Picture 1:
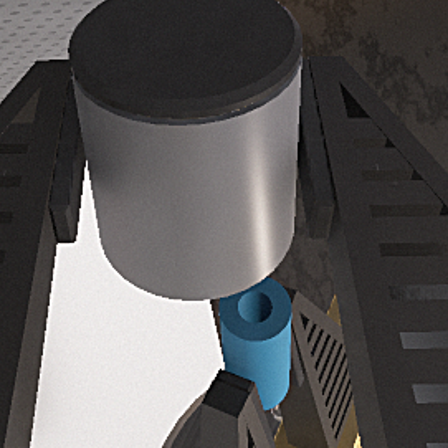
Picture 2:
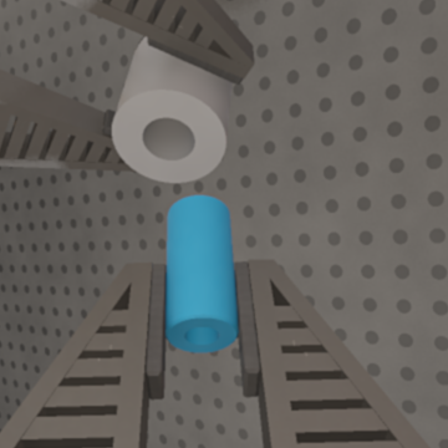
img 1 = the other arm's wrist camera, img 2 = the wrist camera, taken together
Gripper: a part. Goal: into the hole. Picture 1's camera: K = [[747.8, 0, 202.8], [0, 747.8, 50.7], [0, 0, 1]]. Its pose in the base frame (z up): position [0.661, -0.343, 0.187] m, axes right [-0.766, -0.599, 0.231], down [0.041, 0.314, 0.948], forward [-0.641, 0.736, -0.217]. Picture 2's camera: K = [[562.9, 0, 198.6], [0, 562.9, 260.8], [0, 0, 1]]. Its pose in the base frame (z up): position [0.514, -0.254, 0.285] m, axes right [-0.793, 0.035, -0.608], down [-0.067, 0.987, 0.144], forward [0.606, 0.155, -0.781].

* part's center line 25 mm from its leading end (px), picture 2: (201, 333)
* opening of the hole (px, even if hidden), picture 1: (196, 219)
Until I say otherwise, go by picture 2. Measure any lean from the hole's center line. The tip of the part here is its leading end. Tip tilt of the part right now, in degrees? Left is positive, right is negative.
+7°
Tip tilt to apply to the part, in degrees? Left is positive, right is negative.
-7°
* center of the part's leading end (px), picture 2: (198, 217)
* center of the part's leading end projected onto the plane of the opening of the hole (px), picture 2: (211, 126)
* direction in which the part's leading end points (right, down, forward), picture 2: [-0.02, -0.79, 0.61]
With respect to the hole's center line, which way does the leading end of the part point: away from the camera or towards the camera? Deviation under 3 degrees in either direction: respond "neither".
neither
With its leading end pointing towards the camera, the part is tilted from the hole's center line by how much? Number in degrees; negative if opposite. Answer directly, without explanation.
1
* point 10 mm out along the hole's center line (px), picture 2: (162, 169)
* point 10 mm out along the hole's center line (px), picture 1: (199, 268)
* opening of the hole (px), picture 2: (168, 139)
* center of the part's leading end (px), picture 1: (255, 306)
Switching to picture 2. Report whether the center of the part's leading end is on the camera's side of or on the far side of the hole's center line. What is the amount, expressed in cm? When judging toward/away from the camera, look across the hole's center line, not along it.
camera's side, 0.58 cm
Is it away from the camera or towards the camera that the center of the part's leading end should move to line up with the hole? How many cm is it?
away, 0.58 cm
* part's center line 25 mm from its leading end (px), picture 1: (257, 378)
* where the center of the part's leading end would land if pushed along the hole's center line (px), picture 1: (255, 182)
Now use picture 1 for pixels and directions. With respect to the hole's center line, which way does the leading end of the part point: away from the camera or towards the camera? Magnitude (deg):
towards, 7 degrees
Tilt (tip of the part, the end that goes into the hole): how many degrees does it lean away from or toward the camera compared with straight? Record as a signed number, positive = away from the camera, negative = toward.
-7°
